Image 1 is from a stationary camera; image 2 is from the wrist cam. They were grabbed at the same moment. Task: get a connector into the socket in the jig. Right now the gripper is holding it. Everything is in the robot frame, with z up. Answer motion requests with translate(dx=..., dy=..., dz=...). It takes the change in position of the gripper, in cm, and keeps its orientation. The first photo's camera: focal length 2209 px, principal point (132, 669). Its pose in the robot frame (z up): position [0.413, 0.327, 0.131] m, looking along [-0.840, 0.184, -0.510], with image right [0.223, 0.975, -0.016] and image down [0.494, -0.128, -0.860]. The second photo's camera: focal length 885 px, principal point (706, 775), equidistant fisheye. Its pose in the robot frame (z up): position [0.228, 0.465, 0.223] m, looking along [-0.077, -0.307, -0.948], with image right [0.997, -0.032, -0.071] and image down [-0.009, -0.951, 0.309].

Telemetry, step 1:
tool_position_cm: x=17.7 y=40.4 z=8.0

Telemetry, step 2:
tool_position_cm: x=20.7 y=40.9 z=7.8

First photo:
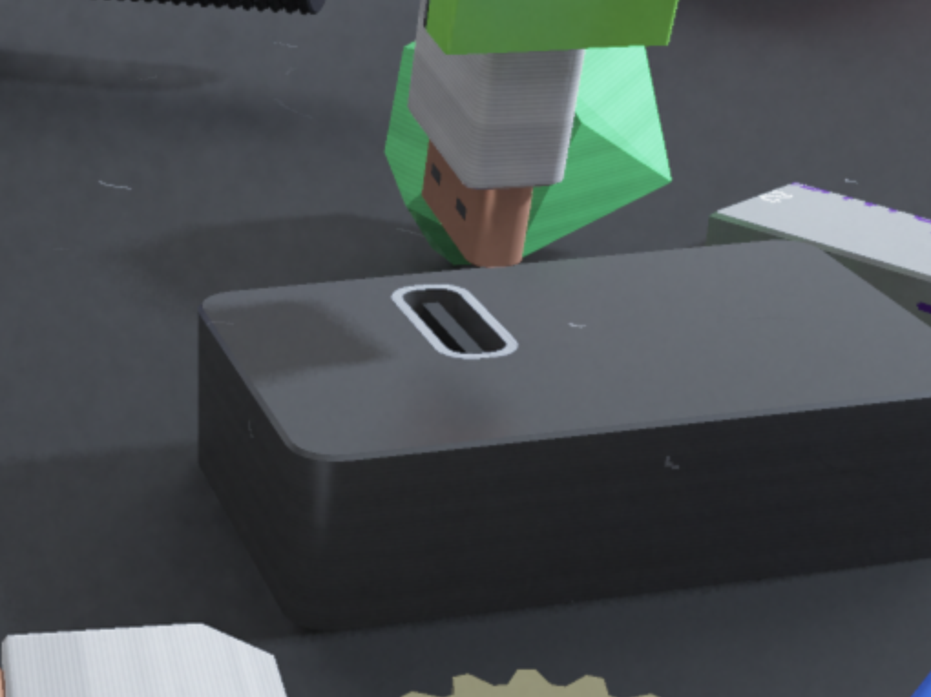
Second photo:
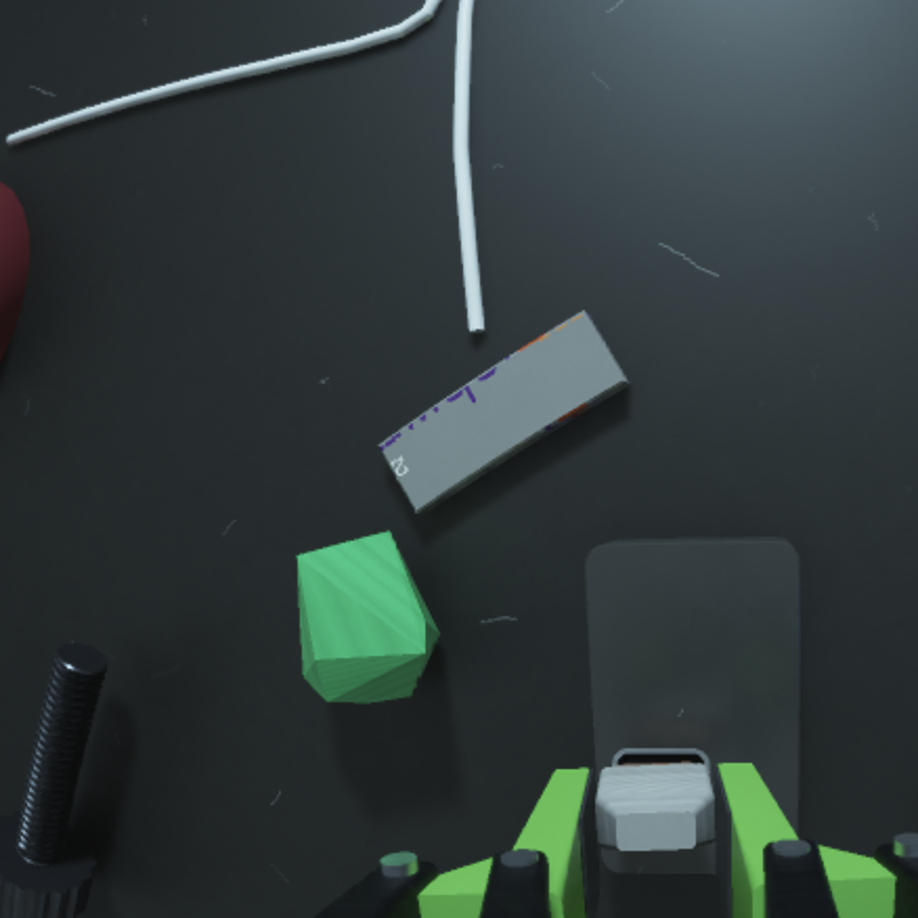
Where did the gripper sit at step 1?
x=17.7 y=40.4 z=8.0
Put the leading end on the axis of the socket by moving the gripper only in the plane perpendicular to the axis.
translate(dx=0.0, dy=-0.1, dz=0.0)
